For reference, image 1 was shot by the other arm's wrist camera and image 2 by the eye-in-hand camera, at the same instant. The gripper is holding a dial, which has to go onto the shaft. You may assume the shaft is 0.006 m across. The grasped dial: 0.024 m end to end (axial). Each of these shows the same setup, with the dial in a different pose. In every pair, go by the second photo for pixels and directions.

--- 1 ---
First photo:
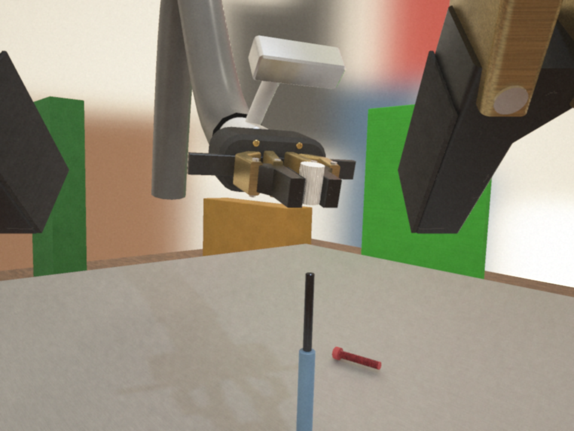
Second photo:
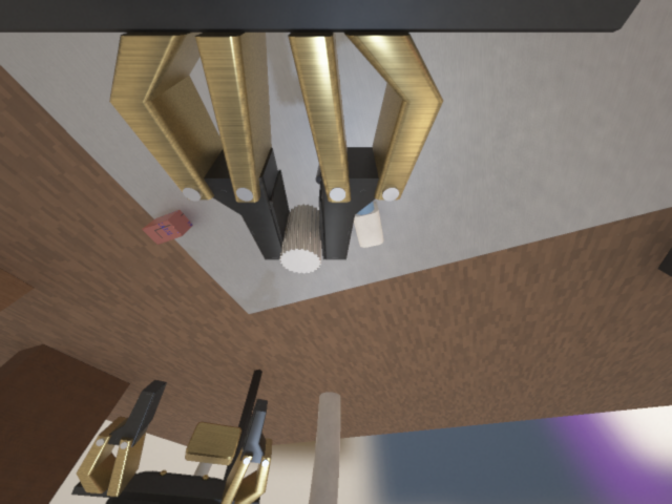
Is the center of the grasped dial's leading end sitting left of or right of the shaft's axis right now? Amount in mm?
left, 3 mm

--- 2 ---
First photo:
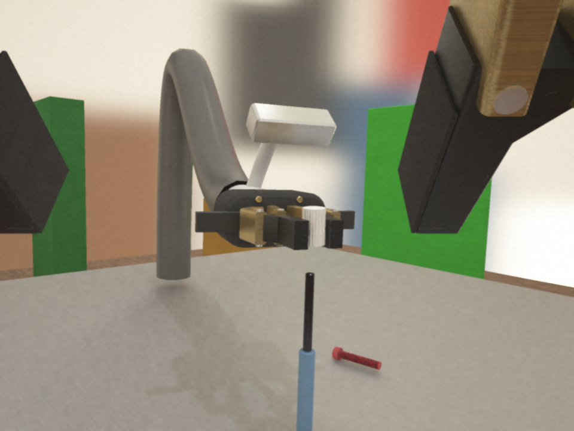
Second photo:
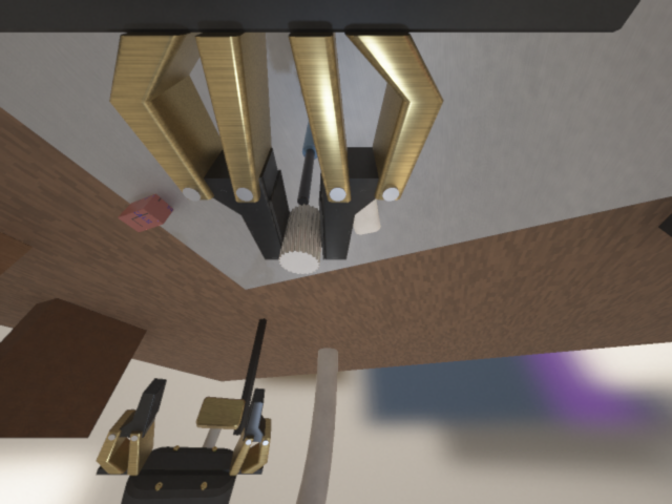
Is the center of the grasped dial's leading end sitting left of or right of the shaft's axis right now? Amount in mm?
right, 3 mm

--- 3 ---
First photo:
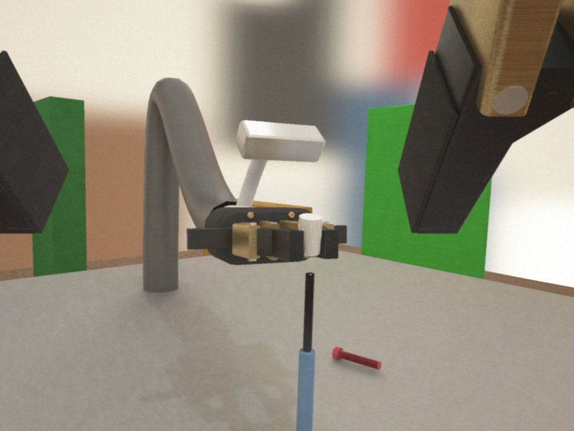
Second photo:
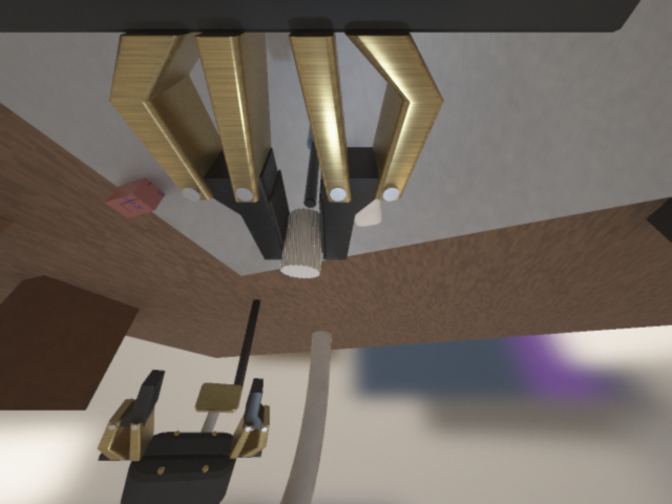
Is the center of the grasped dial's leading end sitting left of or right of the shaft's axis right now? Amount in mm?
left, 1 mm
